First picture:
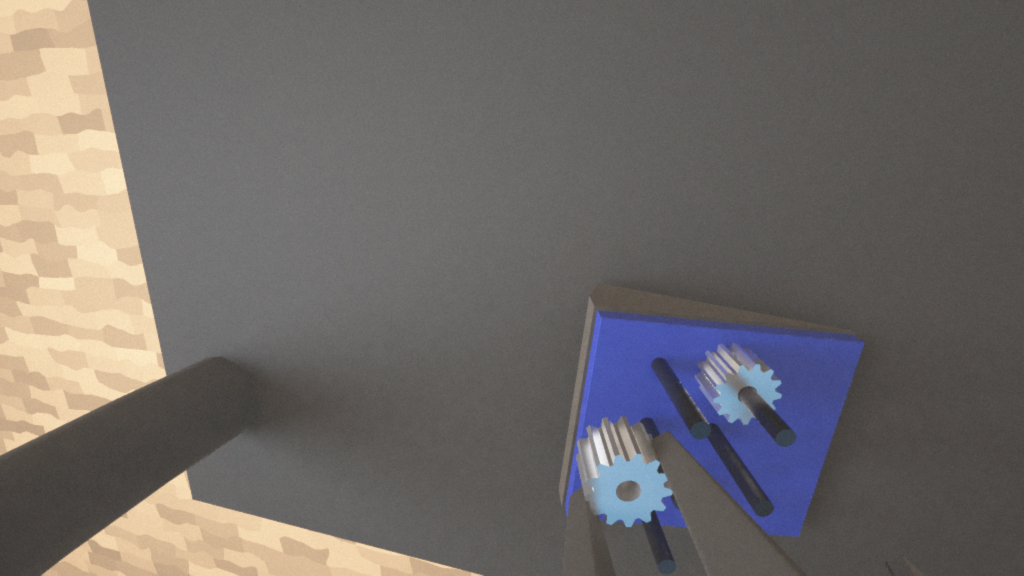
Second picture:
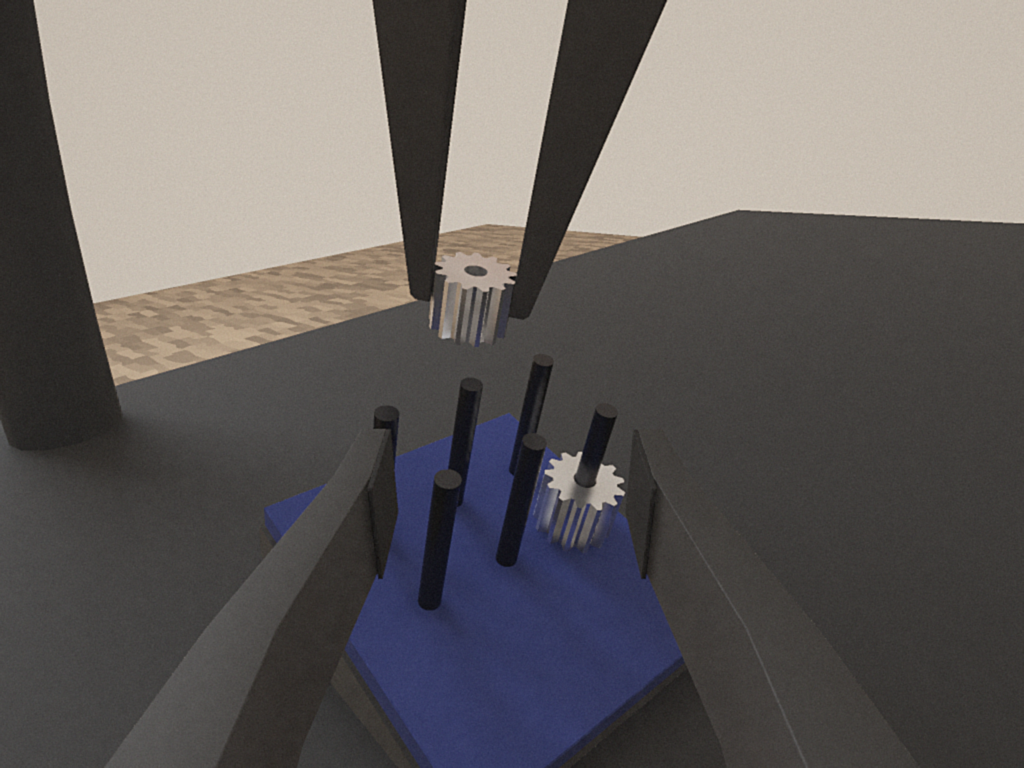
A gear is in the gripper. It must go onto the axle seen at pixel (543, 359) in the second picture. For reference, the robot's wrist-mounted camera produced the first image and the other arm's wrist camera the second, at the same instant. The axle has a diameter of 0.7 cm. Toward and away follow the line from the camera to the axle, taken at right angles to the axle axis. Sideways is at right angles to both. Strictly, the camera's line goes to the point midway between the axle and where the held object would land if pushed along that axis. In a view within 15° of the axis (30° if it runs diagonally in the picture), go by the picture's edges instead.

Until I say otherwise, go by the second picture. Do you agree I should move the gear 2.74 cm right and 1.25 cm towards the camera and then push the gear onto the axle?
Yes. It's already straight, so go ahead.
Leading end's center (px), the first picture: [614, 450]
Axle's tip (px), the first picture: [700, 430]
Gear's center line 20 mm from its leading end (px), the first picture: [627, 488]
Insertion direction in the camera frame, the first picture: [0.00, -0.30, 0.95]
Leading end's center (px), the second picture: [467, 325]
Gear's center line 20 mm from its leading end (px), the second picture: [475, 273]
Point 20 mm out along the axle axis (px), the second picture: [555, 307]
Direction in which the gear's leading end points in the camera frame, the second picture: [-0.16, 0.80, 0.58]
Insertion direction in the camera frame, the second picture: [-0.16, 0.80, 0.58]
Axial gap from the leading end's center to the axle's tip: 0.01 cm
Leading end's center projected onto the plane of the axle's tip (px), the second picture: [467, 325]
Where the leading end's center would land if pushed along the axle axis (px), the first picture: [614, 450]
